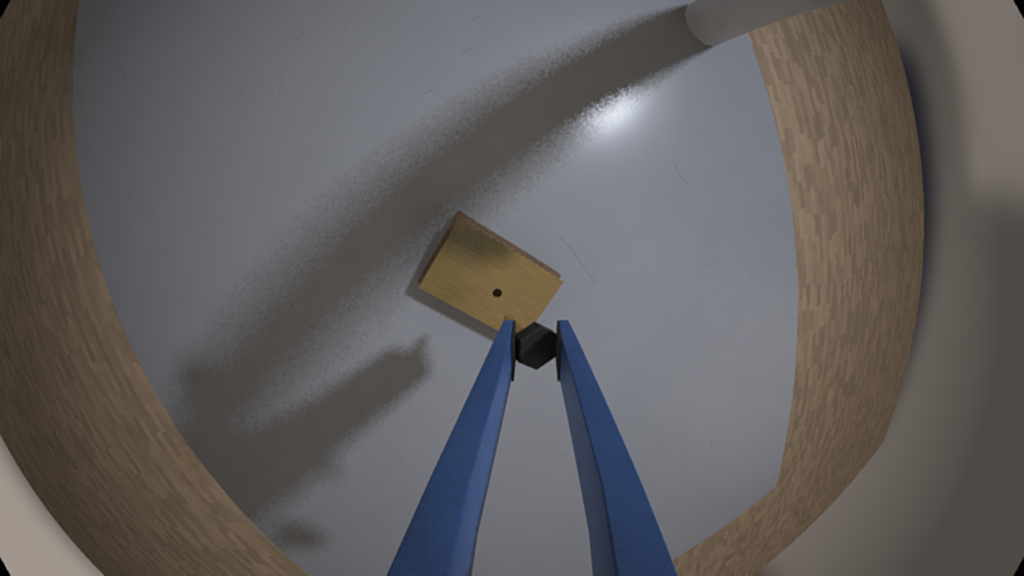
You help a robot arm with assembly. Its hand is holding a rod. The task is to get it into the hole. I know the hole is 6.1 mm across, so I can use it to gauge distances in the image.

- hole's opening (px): [497, 293]
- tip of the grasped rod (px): [508, 319]
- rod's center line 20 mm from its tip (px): [525, 335]
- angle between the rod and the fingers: 25.7°
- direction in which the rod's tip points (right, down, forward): [-0.38, -0.29, 0.88]
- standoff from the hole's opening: 54.9 mm
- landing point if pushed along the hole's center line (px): [496, 284]
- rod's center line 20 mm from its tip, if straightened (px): [515, 337]

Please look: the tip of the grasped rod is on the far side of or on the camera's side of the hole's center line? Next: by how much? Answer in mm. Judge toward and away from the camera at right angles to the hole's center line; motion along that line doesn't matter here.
5.8 mm to the camera's side

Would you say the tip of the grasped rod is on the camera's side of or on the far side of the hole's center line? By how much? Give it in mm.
5.8 mm to the camera's side

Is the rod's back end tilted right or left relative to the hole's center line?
right
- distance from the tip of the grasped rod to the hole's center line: 6.0 mm
